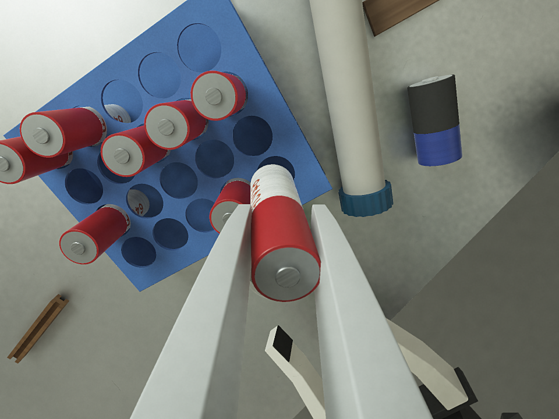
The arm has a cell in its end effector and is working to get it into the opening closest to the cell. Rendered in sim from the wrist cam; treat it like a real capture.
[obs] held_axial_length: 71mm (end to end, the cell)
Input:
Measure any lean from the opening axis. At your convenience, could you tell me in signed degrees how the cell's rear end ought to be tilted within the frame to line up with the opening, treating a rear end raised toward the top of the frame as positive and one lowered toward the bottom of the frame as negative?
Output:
+5°

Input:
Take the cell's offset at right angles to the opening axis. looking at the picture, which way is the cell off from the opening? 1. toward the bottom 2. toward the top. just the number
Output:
2

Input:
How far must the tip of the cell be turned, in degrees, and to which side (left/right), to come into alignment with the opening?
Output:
5 degrees, right

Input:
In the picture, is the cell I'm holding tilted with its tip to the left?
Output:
Yes

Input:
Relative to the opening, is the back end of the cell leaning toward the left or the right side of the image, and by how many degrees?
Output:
Toward the right side, 5 degrees

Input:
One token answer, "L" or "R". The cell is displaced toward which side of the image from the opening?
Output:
L

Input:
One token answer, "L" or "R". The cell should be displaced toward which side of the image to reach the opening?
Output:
R

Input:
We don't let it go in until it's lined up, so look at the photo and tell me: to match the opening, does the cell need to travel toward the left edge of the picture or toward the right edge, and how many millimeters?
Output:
Toward the right edge, 1.1 mm
